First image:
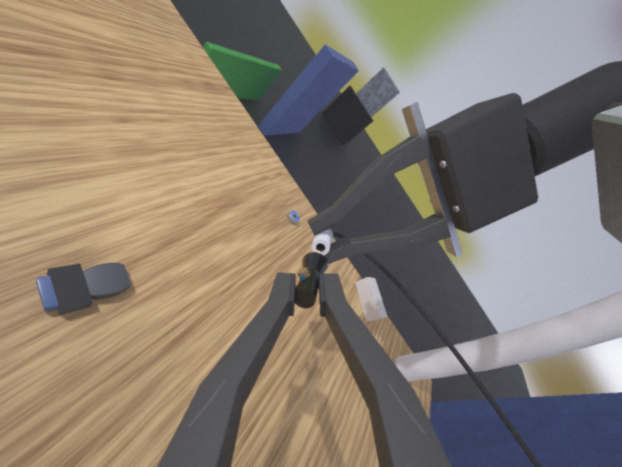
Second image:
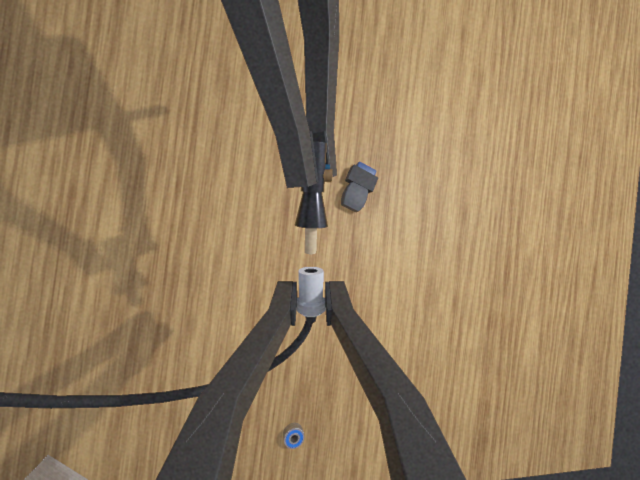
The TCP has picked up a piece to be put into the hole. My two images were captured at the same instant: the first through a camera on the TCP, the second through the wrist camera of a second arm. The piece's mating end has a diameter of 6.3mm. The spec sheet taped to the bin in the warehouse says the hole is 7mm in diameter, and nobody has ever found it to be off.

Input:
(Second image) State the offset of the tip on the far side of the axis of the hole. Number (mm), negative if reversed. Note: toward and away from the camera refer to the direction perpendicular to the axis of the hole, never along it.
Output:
1
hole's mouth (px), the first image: (320, 247)
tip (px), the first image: (317, 254)
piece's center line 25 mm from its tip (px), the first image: (312, 271)
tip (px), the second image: (310, 252)
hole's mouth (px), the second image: (310, 270)
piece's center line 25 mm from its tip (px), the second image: (311, 205)
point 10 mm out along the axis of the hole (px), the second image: (310, 252)
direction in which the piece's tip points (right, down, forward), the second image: [-0.04, 0.96, 0.26]
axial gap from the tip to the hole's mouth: 10 mm
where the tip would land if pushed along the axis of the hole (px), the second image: (310, 269)
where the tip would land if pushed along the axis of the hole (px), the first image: (319, 248)
